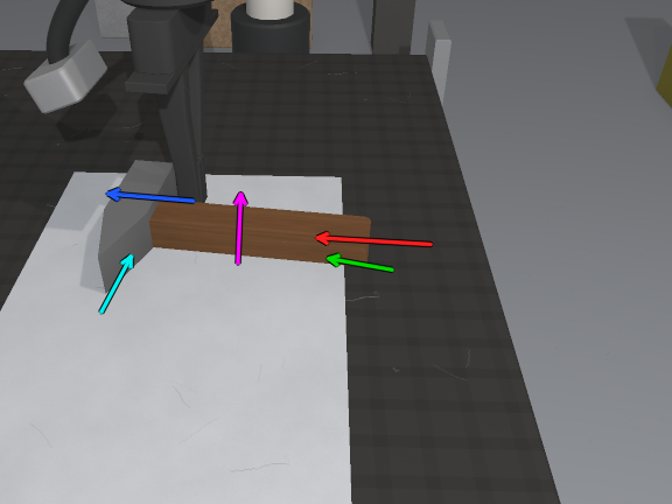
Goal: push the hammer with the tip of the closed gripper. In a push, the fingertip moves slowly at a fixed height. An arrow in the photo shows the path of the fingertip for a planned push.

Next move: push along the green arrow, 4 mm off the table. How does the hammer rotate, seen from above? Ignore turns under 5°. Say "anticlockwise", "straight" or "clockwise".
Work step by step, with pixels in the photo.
The push goes from (392, 269) to (328, 258).
In the photo, it goes mostly left.
The center of mass is at (146, 215). Projected to the push's height, it's at (148, 227).
The push's line passes through the center of mass.
Pushing left, through the center of mass, slides it with almost no turn.
Answer: straight
